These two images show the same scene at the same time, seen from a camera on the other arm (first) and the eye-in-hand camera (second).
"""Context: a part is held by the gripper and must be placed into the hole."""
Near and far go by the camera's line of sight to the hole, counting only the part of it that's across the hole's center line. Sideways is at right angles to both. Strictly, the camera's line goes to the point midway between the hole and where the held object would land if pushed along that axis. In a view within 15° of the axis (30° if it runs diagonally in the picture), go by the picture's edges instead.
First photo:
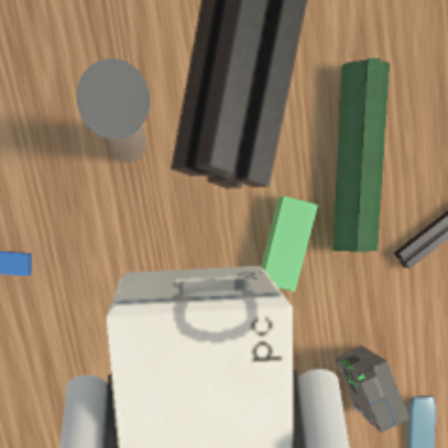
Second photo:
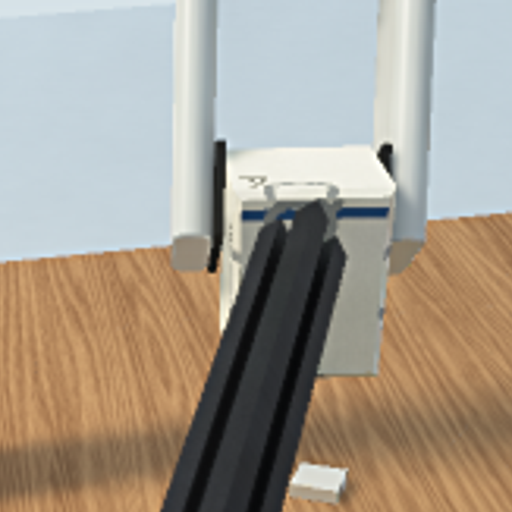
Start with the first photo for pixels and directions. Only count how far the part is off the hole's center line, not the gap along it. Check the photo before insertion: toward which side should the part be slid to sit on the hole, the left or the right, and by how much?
The left, 1.3 mm

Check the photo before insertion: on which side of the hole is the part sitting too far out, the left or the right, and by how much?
The right, 1.3 mm

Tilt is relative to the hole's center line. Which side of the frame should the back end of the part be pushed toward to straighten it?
Left

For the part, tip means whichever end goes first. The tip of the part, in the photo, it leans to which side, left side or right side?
left

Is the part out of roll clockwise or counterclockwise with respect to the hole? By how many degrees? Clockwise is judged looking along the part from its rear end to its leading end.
counterclockwise, 31°

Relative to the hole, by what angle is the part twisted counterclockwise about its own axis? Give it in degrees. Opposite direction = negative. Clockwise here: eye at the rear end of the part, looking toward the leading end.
31

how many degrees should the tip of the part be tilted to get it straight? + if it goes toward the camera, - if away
-13°

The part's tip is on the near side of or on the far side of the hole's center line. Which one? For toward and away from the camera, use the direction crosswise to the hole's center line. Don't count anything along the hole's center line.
near side

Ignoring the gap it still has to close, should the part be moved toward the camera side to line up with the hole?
No

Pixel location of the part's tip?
x=219, y=177

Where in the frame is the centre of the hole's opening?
x=214, y=284

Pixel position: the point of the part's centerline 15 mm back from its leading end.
x=241, y=63

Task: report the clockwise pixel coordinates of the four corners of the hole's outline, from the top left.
x=178, y=279, x=246, y=276, x=254, y=288, x=179, y=292

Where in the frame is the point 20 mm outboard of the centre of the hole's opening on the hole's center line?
x=209, y=150

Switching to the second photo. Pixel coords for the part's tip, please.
x=303, y=241

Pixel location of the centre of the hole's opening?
x=292, y=282

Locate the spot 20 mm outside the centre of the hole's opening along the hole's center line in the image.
x=306, y=323

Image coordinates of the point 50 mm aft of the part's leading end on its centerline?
x=244, y=437

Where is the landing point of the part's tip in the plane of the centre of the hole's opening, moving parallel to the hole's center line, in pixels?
x=292, y=212

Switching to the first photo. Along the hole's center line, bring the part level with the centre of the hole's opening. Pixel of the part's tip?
x=223, y=297
